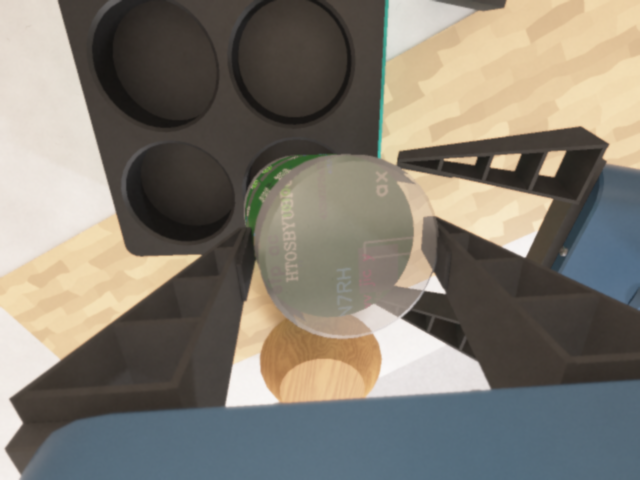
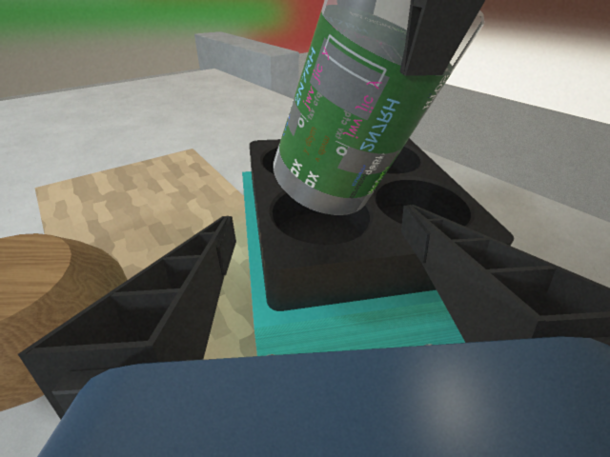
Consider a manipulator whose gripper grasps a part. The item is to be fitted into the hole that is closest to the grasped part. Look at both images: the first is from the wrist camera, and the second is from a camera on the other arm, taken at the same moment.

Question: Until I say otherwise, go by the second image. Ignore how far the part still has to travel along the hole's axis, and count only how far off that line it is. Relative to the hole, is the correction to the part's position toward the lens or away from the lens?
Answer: Away from the lens
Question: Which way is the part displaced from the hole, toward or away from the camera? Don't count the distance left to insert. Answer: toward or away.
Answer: toward
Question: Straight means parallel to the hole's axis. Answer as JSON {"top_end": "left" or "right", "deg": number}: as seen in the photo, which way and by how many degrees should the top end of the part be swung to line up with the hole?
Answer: {"top_end": "left", "deg": 17}
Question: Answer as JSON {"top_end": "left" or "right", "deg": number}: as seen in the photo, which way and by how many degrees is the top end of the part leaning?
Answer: {"top_end": "right", "deg": 17}
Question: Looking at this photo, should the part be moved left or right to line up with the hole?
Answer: It should be moved right.
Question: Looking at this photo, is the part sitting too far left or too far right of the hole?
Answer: It's sitting too far left.
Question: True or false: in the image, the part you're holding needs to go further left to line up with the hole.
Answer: False
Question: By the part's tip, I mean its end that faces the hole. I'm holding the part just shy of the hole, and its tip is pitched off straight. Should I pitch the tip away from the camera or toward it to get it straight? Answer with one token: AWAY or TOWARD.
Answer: TOWARD
